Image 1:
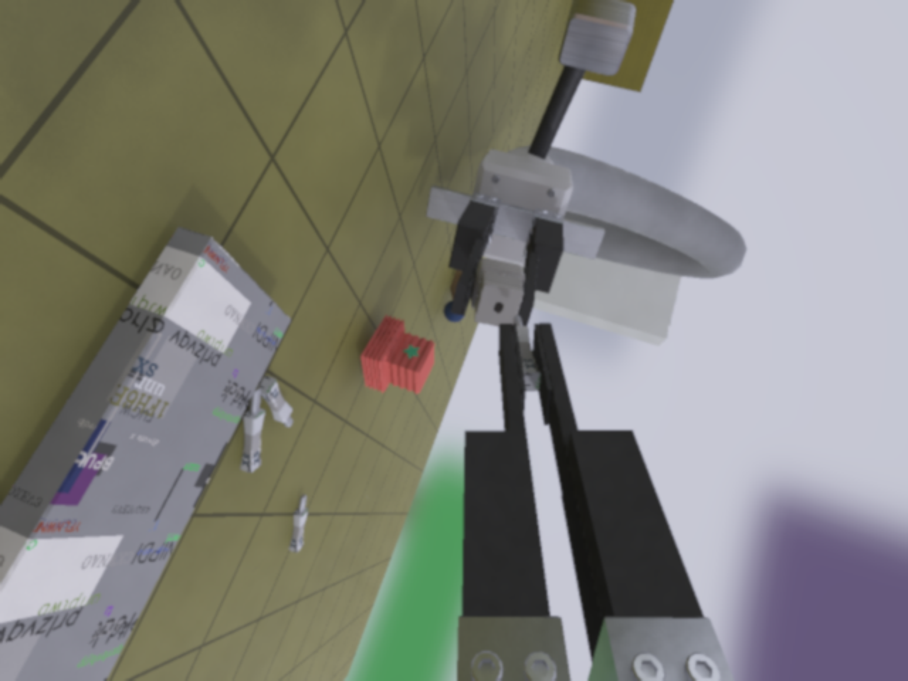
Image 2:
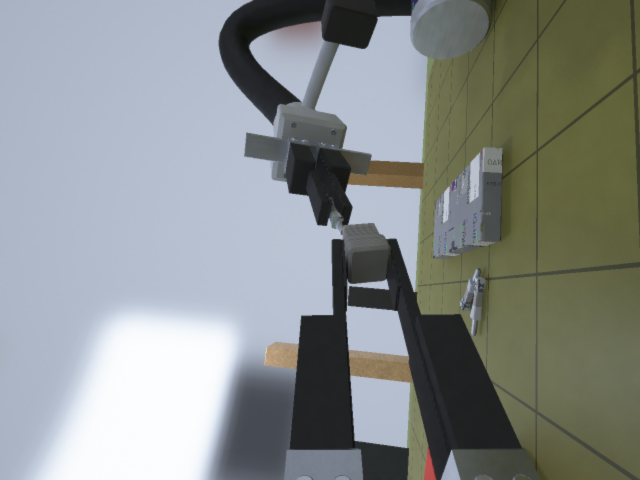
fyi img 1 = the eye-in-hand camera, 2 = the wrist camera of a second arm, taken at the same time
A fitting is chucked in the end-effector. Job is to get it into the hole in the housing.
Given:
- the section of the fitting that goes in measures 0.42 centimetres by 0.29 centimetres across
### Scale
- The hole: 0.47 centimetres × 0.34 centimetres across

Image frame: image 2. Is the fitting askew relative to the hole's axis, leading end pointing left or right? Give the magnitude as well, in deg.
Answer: Right, 4.4 degrees

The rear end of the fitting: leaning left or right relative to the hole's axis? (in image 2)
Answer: Left

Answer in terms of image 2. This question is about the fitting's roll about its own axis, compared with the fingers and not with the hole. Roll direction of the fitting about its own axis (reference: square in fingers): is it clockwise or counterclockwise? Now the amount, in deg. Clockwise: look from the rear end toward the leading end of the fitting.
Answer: Unclear from this view: probably between 26.0 degrees clockwise and 7.0 degrees counterclockwise. I'd look again from closer, or from another side.

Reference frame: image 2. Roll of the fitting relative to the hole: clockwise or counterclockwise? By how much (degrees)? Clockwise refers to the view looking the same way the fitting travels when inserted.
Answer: Hard to tell from this view: probably between 18.0 degrees clockwise and 15.0 degrees counterclockwise. A closer look or another angle would help.

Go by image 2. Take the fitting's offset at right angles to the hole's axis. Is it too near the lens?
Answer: Yes

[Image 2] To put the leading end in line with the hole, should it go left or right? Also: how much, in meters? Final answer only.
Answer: Right, 0.006 m

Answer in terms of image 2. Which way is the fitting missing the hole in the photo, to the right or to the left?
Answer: It's missing it to the left.
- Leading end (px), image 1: (516, 318)
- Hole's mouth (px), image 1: (498, 307)
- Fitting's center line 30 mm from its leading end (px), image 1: (527, 367)
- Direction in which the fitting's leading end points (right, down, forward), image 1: [-0.03, -0.57, 0.82]
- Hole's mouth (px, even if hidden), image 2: (358, 238)
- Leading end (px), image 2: (342, 232)
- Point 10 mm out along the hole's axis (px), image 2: (353, 228)
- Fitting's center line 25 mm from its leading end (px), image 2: (332, 211)
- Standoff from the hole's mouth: 0.007 m
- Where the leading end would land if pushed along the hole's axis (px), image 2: (344, 239)
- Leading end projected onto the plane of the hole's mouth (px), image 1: (515, 310)

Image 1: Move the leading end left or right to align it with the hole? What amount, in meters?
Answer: Left, 0.006 m

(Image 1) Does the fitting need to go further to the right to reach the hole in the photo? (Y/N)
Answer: N

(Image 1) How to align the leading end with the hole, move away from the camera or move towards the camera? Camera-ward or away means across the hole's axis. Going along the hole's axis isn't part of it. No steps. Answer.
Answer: Towards
